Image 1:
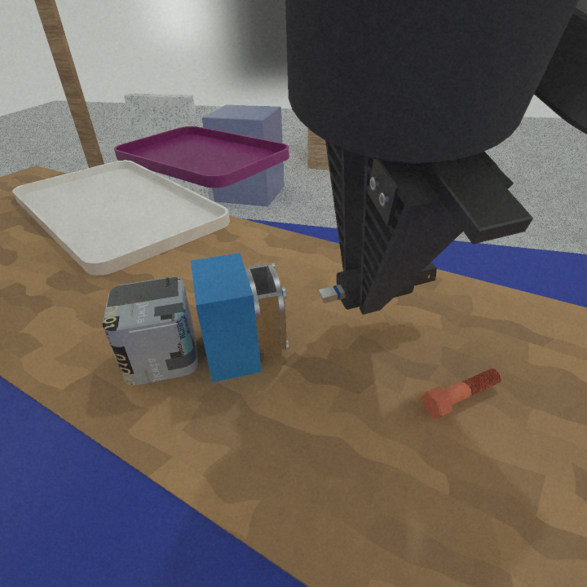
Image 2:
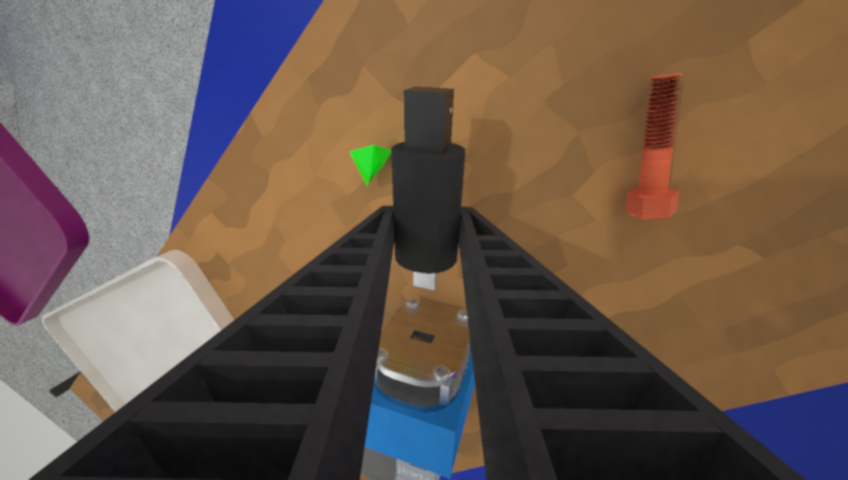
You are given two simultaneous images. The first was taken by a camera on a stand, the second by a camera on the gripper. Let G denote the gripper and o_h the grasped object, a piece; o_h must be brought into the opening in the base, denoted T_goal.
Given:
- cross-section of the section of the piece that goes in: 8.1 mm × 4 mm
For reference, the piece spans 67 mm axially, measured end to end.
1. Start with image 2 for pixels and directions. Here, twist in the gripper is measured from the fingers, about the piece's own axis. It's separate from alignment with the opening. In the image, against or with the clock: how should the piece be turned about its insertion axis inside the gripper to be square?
against the clock
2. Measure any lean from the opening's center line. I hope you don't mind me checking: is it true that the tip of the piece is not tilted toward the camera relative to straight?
Yes
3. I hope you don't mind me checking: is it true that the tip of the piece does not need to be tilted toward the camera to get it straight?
No
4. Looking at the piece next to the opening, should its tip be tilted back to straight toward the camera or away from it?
Its tip should be tilted back toward the camera.
